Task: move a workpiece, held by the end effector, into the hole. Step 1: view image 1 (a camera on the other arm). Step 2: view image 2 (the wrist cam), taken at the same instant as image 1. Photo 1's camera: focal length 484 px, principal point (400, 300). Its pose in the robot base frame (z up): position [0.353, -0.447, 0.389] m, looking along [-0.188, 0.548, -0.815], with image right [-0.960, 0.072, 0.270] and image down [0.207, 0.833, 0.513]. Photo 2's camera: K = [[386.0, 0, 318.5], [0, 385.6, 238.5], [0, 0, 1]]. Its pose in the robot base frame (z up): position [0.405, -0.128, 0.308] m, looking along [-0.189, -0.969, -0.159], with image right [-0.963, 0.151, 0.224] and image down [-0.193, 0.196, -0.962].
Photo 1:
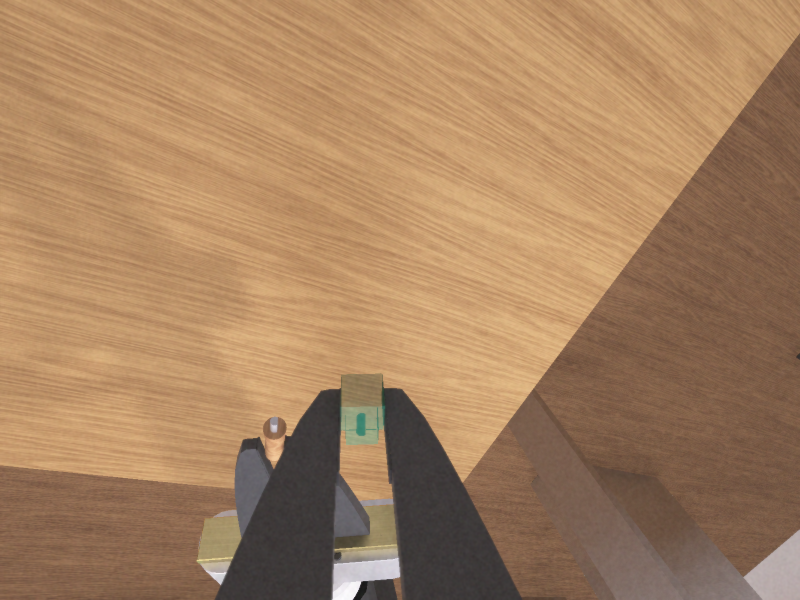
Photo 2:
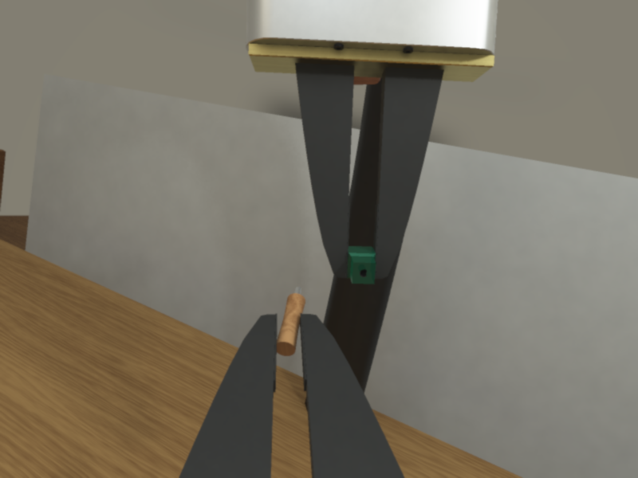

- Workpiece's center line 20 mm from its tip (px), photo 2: (292, 318)
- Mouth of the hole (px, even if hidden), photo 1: (361, 431)
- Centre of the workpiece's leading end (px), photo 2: (299, 289)
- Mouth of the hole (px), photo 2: (363, 273)
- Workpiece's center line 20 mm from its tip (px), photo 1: (274, 437)

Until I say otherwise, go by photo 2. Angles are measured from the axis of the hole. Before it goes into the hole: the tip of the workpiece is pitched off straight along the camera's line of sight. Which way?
Toward the lens

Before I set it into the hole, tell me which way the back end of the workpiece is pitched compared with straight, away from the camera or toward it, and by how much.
Away from the camera by 17°
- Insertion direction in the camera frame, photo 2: [-0.02, -0.28, 0.96]

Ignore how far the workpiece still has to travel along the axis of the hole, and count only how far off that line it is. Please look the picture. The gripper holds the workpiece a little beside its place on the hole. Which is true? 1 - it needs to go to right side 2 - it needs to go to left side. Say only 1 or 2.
1

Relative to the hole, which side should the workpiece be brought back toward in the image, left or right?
Right
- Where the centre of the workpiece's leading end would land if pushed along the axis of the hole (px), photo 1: (273, 415)
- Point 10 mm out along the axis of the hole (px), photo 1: (361, 447)

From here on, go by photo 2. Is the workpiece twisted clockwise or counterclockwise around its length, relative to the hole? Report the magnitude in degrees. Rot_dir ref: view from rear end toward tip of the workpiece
Hard to tell from this view: somewhere between 16° clockwise and 13° counterclockwise. I'd look again from closer, or from another side.
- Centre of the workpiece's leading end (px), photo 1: (274, 421)
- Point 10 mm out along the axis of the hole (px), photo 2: (366, 280)
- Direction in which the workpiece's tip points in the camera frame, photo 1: [0.21, -0.55, -0.81]
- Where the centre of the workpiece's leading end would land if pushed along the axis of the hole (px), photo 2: (299, 286)

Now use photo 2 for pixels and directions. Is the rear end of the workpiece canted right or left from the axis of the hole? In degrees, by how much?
10° left

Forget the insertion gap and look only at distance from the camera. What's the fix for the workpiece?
Move it toward the camera.

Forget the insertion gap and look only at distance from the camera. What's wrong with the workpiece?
Too far from the camera.
